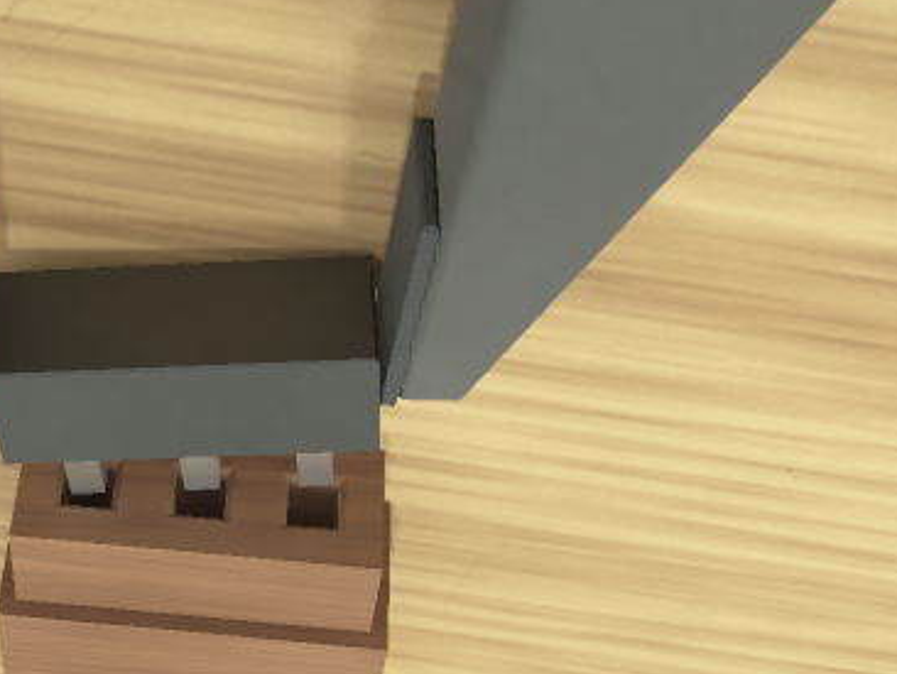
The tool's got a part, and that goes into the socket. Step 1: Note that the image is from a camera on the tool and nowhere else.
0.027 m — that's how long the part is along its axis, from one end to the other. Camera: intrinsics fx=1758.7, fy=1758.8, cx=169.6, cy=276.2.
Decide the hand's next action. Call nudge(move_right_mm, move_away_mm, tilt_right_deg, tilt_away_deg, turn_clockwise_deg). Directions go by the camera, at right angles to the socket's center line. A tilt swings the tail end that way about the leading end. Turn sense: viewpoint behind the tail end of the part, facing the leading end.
nudge(-0.1, -1.0, 6, -1, 4)
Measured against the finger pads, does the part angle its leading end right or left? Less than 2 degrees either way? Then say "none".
Right
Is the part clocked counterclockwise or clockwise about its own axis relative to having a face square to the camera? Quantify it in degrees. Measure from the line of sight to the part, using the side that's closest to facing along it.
Clockwise, 8 degrees
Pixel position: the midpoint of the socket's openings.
(200, 491)
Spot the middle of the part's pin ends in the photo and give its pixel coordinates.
(202, 475)
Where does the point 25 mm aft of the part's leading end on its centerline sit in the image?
(179, 327)
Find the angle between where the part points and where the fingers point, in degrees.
11 degrees
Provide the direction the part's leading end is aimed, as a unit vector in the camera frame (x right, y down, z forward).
[0.10, 0.65, 0.76]
